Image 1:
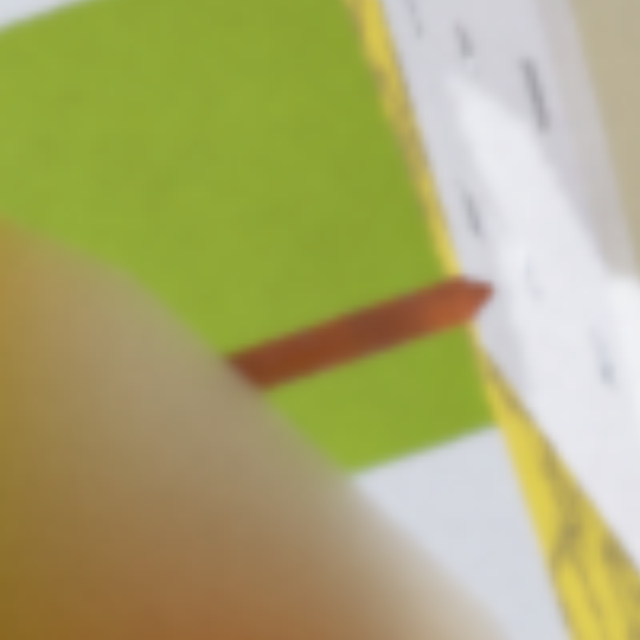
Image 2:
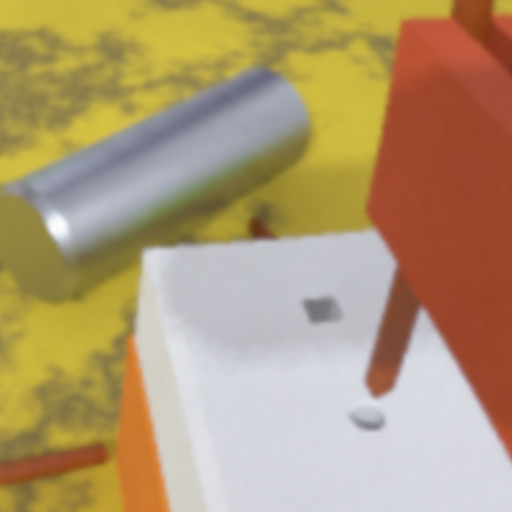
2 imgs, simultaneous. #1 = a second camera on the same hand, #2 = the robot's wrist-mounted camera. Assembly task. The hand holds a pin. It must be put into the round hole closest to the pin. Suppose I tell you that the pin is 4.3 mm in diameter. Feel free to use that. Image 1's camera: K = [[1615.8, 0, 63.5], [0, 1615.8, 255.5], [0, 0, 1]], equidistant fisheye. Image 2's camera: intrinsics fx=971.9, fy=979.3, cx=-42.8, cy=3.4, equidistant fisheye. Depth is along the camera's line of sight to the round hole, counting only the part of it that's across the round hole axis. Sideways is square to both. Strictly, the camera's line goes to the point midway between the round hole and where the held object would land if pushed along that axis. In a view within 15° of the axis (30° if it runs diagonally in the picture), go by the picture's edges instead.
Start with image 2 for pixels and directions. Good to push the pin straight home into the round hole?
Yes. It's lined up and straight, so slide it straight in.
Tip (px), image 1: (493, 288)
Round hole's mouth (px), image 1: (529, 276)
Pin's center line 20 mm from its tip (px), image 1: (277, 362)
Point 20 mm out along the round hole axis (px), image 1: (314, 350)
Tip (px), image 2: (375, 396)
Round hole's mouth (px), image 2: (369, 415)
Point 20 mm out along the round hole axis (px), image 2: (406, 294)
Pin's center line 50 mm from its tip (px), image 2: (469, 24)
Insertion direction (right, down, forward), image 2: [0.03, 0.92, 0.40]
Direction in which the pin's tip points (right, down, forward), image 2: [0.03, 0.92, 0.40]
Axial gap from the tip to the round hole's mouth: 0.34 cm
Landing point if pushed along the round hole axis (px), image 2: (369, 415)
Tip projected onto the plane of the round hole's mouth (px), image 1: (529, 276)
